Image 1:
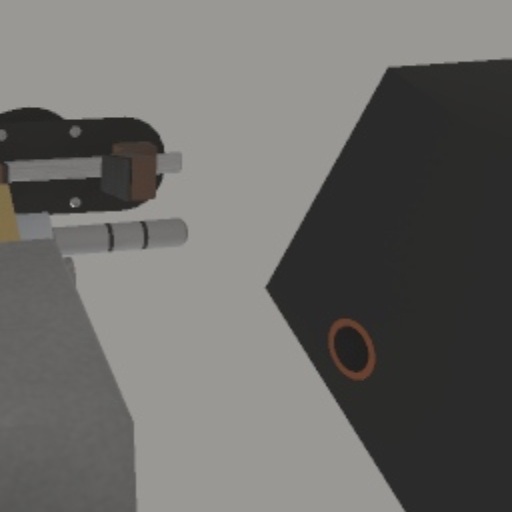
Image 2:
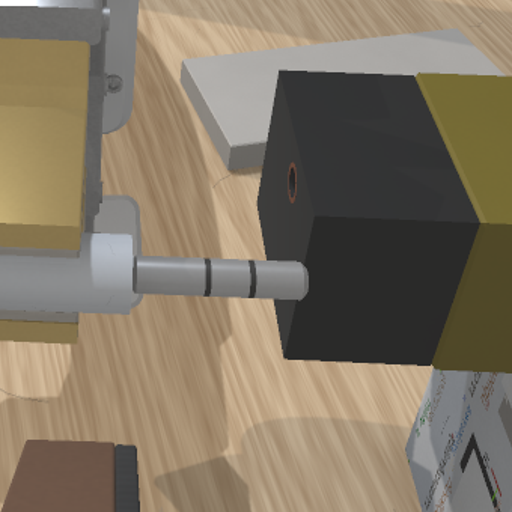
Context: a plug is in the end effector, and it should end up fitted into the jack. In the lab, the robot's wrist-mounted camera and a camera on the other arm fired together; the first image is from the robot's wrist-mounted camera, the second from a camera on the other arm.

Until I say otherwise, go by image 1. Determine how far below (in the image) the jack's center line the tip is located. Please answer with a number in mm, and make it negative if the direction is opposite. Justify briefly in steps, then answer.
Tip at (183, 231), jack at (350, 348)
Gap along the axis ≈ 6.1 mm
Pushed straight in, it lands at (210, 229)
Its miss has a component of 124.8 px up in the image
Scale that way ≈ 5.46 px/mm
Offset = 124.8 / 5.46 = 22.9 mm
So: -22.9
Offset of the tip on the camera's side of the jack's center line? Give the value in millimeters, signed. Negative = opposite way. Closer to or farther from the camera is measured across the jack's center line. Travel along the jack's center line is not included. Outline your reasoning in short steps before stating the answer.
Image 1: tip at (183, 231), jack at (350, 348)
Image 2: tip at (305, 281), jack at (292, 182)
Let g be the gap along the axis, d the offset away from image 1's camera, and s the offset downward in image 1
s ≈ -22.8 mm
In image 1 it looks 24.3 mm out along the axis: 0.81 g + 0.58 d + 0.09 s = 24.3
In image 2 it looks -2.3 mm out along the axis: 0.98 g - 0.2 d + 0.03 s = -2.3
Solving: g = 5.9 mm, d = 37.1 mm
So: -37.1
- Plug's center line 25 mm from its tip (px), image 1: (71, 240)
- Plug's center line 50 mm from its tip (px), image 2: (13, 269)
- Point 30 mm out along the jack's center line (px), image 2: (153, 176)
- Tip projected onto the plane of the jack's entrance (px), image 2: (341, 282)
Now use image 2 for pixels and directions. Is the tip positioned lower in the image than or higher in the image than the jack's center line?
Lower
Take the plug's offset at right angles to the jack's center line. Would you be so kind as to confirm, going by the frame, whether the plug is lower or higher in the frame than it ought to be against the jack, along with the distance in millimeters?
Lower, 18.3 mm
